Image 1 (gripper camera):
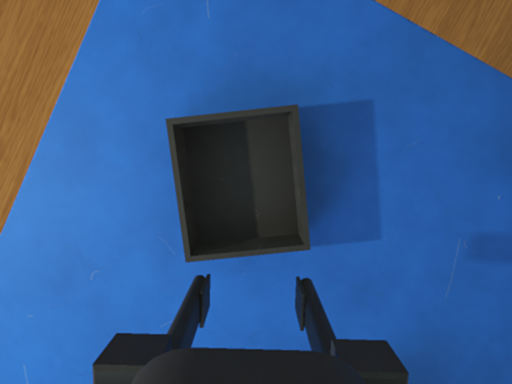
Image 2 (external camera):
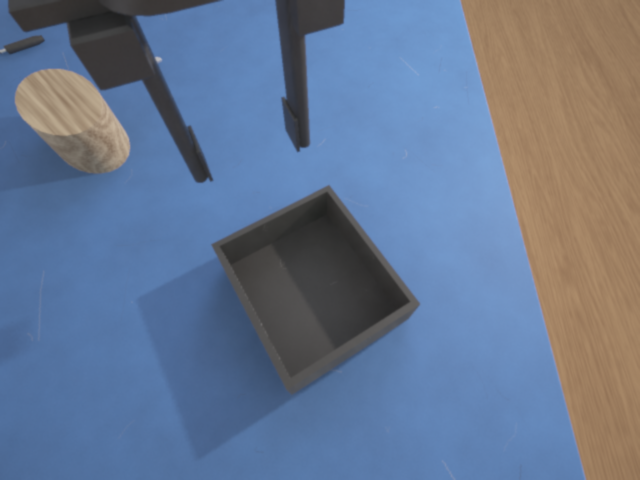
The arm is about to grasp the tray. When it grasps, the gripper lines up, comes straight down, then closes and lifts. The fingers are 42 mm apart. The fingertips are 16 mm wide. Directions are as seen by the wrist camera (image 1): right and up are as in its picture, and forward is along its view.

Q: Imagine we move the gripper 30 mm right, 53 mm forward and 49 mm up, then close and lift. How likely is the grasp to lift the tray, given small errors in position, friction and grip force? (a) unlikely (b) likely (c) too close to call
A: a
